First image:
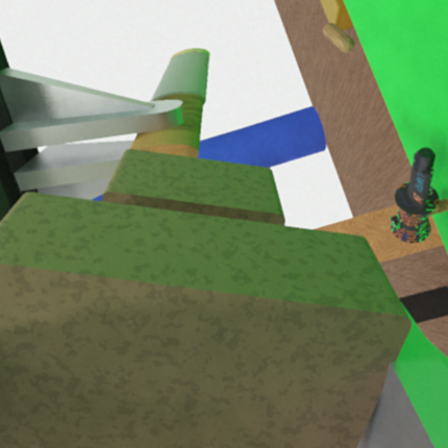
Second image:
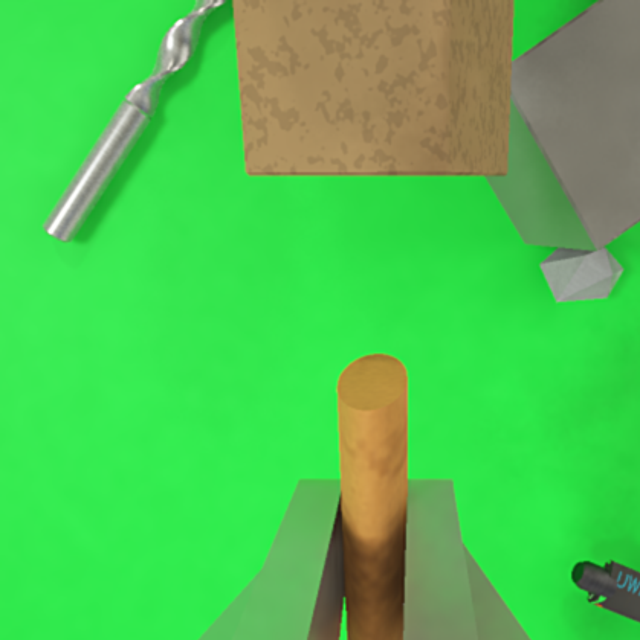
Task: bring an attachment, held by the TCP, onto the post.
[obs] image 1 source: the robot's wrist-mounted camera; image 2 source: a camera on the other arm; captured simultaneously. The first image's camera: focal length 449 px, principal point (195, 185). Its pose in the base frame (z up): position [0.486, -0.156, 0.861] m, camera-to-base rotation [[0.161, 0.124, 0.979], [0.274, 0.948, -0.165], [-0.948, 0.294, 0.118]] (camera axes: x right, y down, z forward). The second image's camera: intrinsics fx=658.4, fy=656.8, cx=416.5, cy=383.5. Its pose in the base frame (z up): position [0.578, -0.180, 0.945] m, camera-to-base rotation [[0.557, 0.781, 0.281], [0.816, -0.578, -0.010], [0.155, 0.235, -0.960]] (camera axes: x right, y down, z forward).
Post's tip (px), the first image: (161, 157)
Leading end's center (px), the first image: (193, 197)
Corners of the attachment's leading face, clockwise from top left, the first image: (124, 147), (274, 167), (257, 242), (119, 224)
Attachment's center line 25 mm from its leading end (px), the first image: (186, 268)
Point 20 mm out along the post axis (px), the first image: (150, 194)
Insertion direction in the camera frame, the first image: [0.04, -0.44, 0.90]
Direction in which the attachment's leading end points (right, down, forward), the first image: [0.04, -0.44, 0.90]
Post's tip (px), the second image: (373, 378)
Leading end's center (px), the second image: (397, 175)
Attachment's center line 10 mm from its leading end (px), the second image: (396, 70)
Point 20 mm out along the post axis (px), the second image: (368, 168)
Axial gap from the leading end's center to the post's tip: 19.4 mm
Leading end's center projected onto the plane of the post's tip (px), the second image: (398, 355)
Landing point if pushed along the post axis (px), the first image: (197, 161)
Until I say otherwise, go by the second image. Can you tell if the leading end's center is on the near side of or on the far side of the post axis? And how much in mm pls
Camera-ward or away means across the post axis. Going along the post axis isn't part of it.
Far side, 8.7 mm
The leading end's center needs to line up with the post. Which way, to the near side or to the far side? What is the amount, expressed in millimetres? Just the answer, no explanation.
Near side, 8.7 mm
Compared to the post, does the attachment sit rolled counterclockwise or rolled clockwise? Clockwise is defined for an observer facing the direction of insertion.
Clockwise
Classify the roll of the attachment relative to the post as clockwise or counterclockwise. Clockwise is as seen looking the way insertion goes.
Clockwise
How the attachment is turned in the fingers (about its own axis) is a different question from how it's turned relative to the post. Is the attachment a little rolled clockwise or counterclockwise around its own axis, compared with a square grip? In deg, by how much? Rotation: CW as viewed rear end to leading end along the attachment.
Clockwise, 8 degrees
